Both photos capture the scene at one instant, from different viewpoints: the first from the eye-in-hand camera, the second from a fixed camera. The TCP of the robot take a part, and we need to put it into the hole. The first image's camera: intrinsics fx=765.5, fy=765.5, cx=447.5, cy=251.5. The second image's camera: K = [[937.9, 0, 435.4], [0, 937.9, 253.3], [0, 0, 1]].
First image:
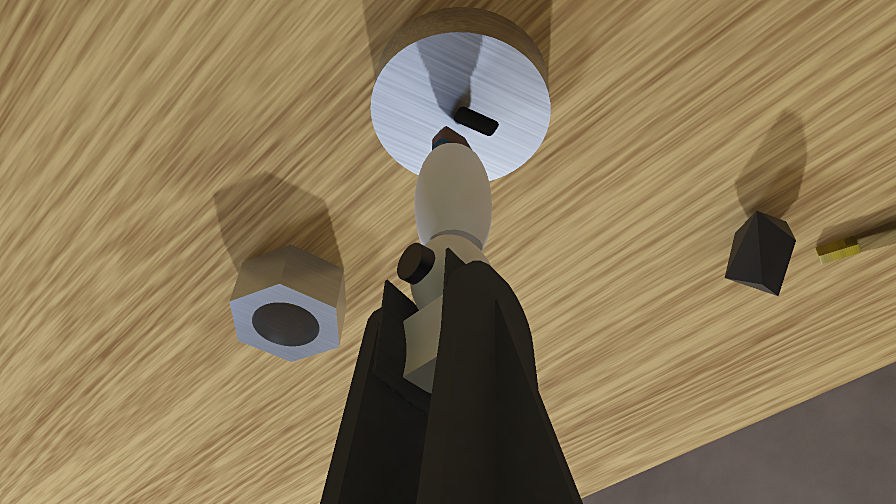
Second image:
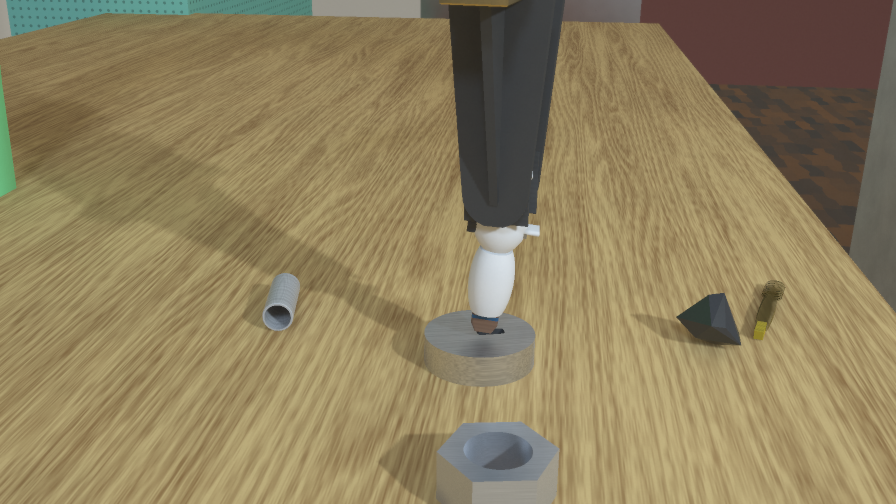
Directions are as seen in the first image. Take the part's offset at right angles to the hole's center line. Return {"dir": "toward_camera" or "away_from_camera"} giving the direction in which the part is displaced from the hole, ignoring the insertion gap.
{"dir": "away_from_camera"}
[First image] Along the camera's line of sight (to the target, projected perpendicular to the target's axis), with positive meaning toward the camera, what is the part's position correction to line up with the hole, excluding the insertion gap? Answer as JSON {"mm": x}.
{"mm": 2.3}
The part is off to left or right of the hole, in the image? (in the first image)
Left
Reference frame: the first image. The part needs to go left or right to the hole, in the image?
Right
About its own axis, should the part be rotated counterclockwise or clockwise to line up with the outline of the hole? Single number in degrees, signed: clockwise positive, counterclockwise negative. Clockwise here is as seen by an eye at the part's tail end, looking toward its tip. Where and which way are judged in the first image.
-15
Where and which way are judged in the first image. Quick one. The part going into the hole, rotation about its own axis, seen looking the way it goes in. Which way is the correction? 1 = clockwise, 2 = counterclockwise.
2
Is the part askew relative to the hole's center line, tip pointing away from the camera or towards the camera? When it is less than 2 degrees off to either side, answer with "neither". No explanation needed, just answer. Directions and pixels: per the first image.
towards
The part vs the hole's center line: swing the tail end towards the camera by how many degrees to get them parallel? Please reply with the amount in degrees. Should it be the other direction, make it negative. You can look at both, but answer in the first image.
7
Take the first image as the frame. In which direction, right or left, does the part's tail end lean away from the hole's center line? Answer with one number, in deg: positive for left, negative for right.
-3
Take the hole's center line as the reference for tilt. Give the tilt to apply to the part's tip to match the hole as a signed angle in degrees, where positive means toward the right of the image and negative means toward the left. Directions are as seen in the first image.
+3°
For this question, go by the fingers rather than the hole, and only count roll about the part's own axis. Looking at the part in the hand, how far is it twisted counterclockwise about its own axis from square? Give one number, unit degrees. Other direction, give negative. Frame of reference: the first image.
12
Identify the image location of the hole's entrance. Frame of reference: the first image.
x=476, y=121
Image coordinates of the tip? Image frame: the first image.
x=452, y=135
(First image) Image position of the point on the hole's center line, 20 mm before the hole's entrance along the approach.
x=474, y=172
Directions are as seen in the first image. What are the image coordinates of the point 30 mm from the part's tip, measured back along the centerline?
x=453, y=229
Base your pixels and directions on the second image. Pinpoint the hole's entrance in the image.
x=490, y=331
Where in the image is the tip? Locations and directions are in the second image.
x=482, y=330
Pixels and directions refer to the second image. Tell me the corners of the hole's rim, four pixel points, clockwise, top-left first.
x=475, y=329, x=502, y=328, x=505, y=333, x=478, y=335
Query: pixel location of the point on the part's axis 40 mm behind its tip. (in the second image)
x=498, y=237
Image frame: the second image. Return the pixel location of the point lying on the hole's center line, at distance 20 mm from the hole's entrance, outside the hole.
x=491, y=284
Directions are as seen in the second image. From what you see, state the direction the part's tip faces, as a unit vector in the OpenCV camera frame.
[-0.12, 0.90, 0.42]
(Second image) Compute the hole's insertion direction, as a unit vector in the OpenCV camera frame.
[-0.01, 0.94, 0.35]
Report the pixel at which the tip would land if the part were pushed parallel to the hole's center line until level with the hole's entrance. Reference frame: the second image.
x=482, y=337
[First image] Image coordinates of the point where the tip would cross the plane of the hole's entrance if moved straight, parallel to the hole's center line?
x=452, y=128
